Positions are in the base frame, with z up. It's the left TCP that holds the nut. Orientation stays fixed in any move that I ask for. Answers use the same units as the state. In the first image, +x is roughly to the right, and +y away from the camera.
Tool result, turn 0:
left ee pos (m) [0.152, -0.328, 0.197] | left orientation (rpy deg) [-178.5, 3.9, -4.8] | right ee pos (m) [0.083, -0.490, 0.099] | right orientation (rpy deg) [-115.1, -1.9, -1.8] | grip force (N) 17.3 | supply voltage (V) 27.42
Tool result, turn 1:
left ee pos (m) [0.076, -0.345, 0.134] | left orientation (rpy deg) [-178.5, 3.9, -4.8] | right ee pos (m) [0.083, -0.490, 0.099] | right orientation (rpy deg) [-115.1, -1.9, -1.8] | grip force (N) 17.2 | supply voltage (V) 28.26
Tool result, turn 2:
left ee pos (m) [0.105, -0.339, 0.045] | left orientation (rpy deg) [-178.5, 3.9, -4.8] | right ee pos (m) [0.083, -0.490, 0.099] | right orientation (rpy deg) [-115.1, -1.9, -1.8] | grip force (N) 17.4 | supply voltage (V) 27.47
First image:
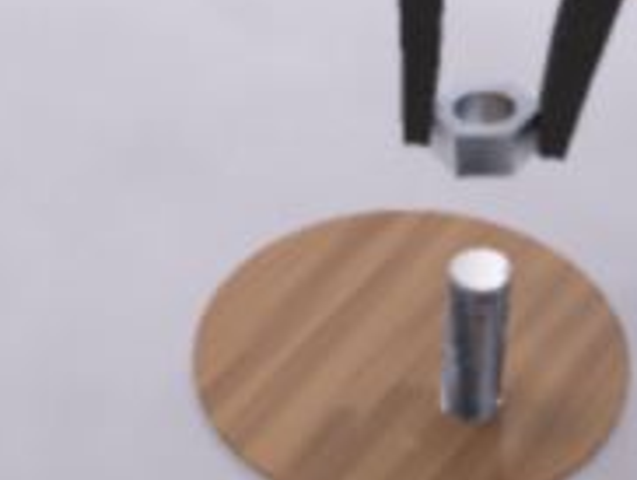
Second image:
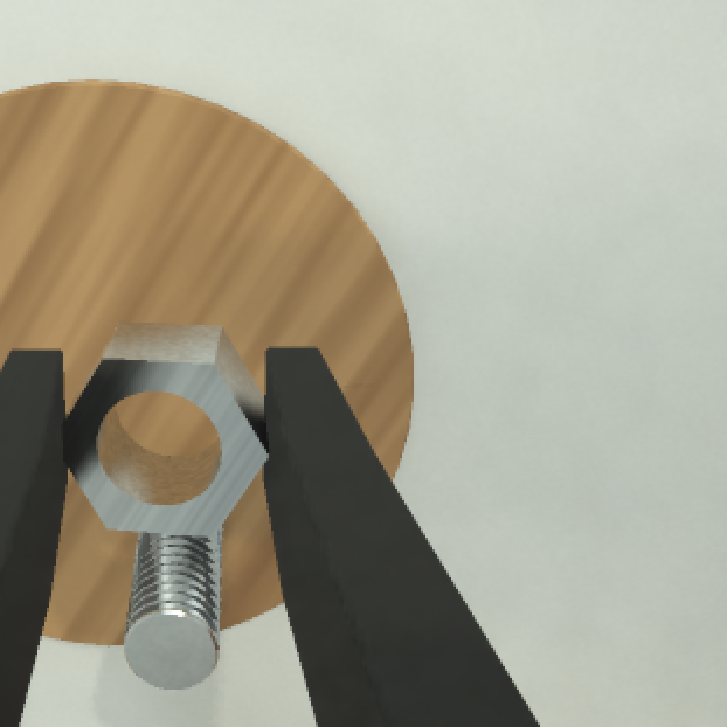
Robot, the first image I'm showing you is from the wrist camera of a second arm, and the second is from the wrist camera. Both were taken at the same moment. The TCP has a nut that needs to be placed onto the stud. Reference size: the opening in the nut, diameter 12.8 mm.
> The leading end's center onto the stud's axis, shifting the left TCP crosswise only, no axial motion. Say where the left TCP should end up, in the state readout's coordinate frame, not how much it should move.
[0.102, -0.373, 0.045]
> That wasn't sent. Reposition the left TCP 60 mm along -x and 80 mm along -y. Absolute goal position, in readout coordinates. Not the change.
[0.045, -0.419, 0.045]
